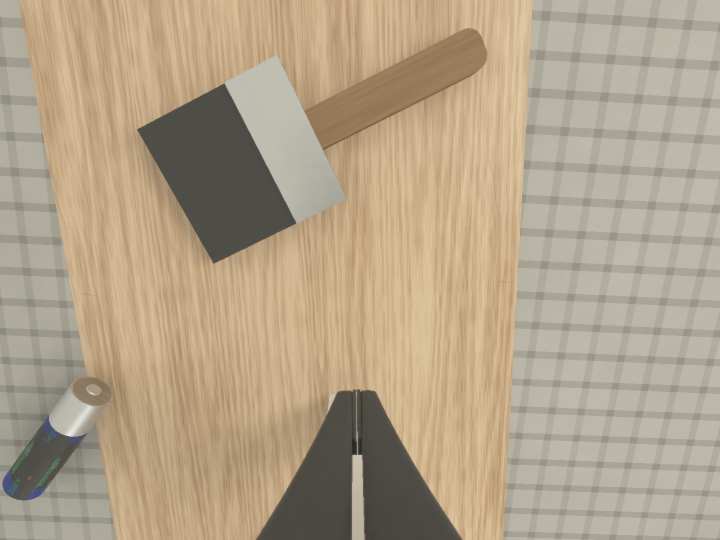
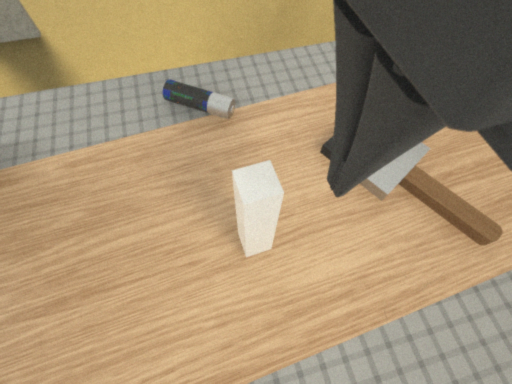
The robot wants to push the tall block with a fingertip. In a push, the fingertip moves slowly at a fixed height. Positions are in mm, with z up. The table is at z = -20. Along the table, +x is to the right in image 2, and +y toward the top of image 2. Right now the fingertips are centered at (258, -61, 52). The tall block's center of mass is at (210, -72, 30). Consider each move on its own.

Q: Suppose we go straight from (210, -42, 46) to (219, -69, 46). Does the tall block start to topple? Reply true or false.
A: true

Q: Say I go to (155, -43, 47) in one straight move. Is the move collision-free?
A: No.
